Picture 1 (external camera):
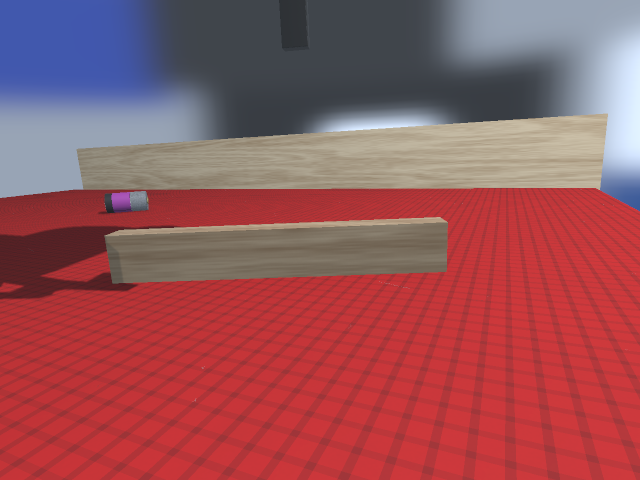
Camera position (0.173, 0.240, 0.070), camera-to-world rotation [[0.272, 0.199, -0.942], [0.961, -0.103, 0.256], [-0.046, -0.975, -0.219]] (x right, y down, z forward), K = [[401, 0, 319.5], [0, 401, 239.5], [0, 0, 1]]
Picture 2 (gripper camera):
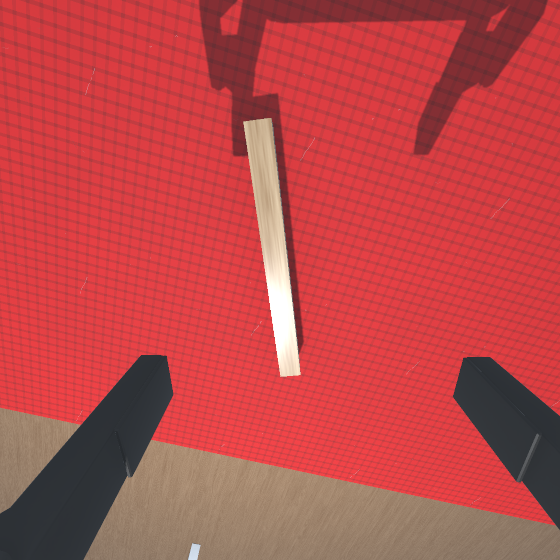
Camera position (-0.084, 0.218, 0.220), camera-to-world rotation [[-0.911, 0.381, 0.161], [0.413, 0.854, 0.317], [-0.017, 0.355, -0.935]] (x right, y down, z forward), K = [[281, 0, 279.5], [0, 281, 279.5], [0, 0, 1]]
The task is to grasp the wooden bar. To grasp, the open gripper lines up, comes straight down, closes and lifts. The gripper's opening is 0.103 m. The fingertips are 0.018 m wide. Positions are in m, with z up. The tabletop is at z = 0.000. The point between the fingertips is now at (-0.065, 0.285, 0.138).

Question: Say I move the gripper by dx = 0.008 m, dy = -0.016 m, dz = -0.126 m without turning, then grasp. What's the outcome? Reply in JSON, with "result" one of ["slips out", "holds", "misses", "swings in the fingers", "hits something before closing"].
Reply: {"result": "holds"}
